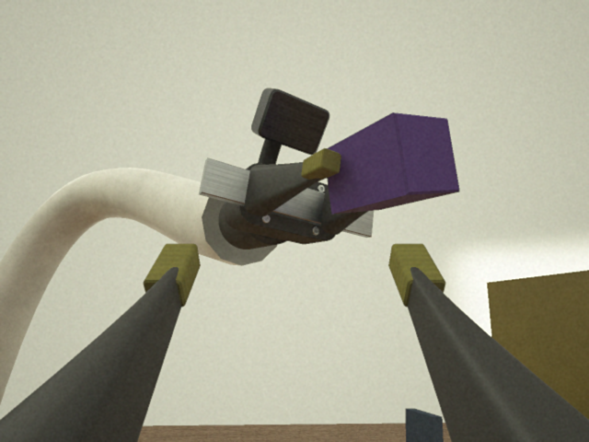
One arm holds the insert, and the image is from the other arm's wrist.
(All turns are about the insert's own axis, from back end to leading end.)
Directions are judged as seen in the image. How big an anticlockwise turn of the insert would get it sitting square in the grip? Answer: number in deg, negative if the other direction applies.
-17

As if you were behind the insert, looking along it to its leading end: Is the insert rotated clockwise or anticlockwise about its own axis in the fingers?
clockwise

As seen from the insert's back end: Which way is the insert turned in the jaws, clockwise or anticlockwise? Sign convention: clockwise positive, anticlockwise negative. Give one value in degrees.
17

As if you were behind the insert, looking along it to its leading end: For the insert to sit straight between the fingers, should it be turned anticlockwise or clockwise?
anticlockwise
